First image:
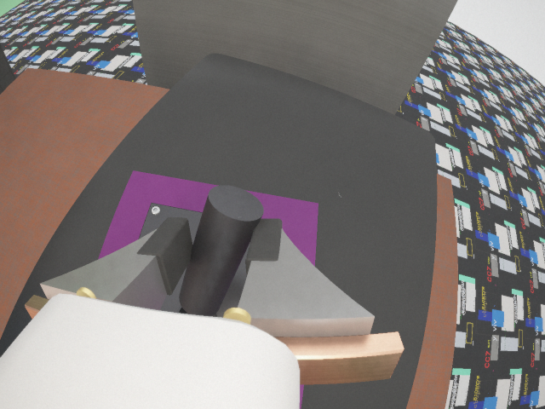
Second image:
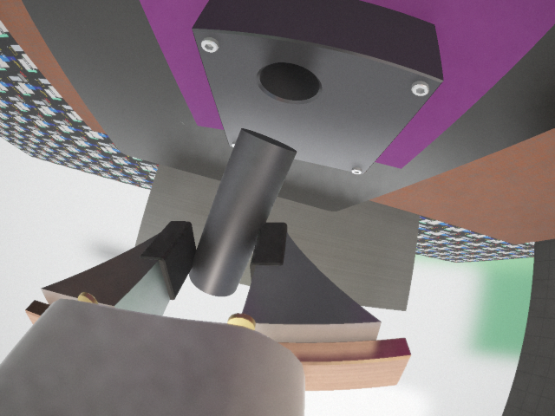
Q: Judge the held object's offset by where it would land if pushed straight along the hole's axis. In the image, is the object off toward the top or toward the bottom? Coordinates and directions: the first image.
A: Top
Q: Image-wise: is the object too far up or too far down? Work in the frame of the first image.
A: Too far up
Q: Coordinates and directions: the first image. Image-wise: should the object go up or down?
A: Down
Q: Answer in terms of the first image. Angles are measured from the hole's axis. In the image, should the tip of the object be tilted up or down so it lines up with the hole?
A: up
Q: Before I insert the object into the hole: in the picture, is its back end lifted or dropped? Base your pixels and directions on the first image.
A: Lifted
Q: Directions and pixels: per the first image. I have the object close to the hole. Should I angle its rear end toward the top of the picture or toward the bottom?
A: Bottom
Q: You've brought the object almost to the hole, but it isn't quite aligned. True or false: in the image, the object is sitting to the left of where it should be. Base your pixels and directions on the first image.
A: False
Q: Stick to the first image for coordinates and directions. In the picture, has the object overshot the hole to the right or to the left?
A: It has overshot to the right.
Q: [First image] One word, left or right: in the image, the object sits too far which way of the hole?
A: right
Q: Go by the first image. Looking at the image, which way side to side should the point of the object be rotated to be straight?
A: Right
